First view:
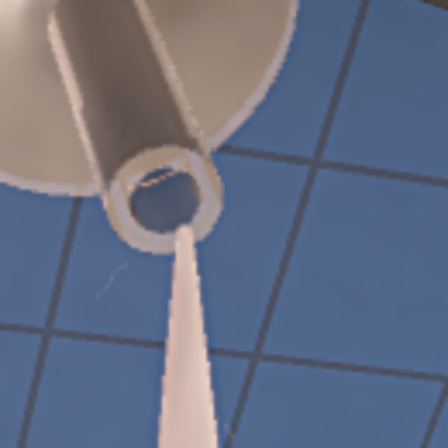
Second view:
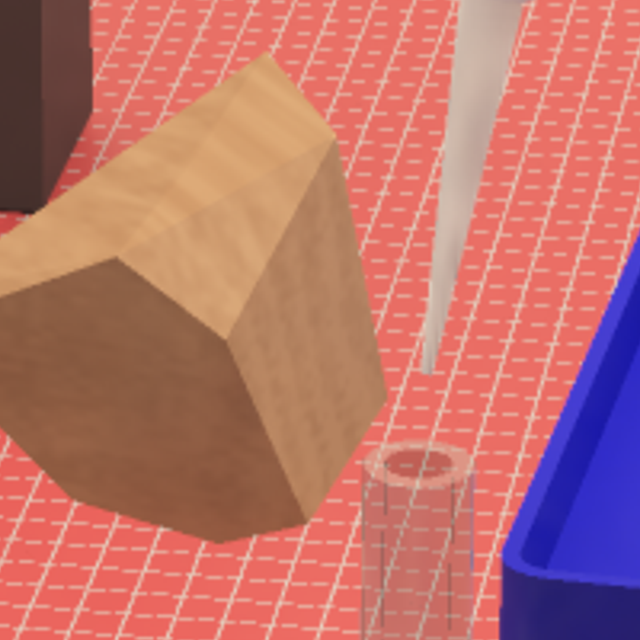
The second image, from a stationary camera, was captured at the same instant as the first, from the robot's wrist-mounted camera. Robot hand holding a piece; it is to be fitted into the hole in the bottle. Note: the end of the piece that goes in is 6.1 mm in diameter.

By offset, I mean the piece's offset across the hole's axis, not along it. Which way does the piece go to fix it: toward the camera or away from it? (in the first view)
Away from the camera, 3 mm.
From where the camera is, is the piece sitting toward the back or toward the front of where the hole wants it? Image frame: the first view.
front
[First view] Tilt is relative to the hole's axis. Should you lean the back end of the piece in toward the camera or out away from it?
toward
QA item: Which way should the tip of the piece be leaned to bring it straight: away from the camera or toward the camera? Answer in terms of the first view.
The tip should be leaned 7° away from the camera.
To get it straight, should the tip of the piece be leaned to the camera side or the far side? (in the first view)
Lean it 7° to the far side.
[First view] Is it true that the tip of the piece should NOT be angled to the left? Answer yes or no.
no
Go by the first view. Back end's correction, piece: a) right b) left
a
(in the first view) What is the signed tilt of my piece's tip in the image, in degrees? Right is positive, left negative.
13°
